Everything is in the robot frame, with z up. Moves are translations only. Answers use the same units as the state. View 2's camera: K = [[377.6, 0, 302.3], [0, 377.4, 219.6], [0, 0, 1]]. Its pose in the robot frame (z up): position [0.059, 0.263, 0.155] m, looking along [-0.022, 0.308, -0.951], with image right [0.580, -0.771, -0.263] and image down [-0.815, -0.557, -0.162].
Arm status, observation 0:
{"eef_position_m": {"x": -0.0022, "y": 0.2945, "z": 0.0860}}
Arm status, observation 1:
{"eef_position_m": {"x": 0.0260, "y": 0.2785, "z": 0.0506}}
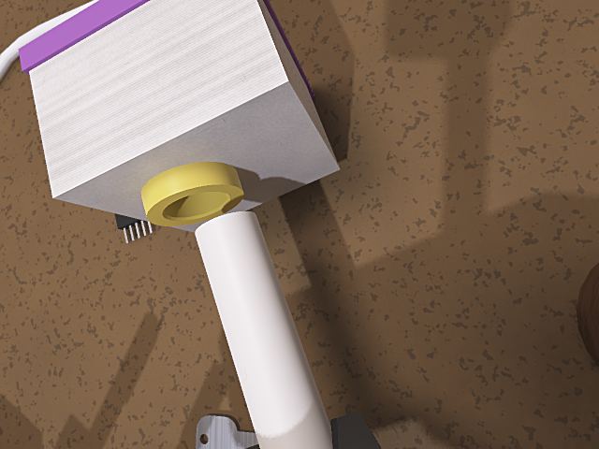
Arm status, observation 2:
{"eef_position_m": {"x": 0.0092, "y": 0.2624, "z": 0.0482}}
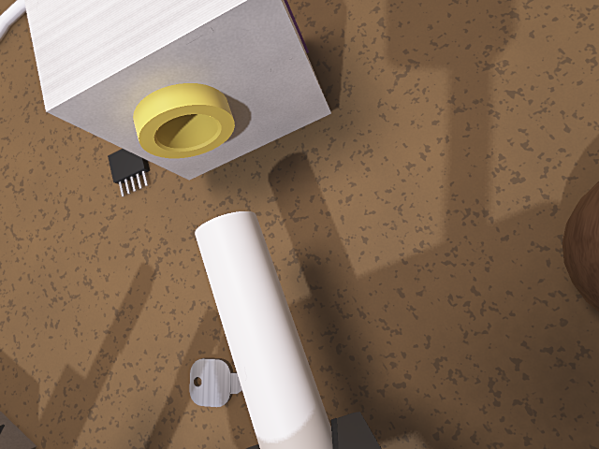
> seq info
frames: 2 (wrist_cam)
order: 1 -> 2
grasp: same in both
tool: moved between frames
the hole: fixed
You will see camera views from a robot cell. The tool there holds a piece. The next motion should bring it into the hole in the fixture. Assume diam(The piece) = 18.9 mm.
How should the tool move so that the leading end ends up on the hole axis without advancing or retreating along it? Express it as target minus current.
{"x": -0.0015, "y": 0.0010, "z": 0.0030}
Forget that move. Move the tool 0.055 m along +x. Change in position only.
{"x": 0.0550, "y": 0.0000, "z": 0.0000}
